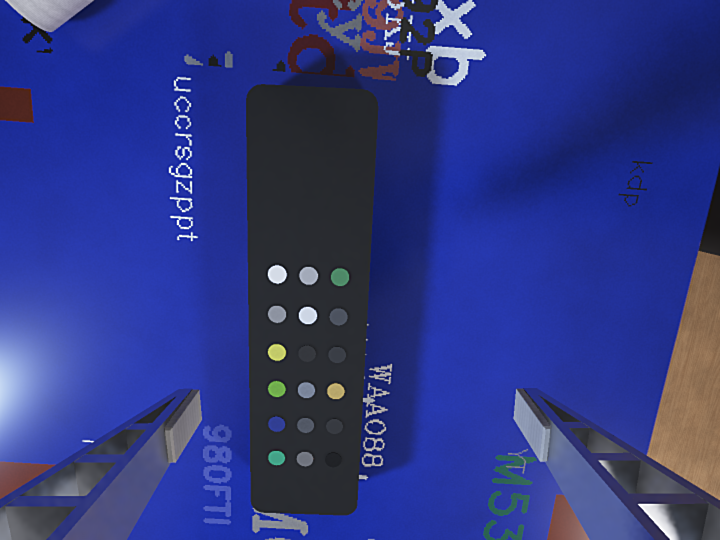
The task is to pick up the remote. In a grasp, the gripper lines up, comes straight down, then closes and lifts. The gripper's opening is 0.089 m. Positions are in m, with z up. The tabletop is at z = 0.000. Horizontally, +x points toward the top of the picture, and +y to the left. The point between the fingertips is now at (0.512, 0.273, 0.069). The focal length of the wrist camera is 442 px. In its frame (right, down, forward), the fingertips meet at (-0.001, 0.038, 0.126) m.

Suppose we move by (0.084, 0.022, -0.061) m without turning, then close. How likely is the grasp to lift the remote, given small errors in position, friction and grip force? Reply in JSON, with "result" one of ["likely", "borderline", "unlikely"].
{"result": "likely"}
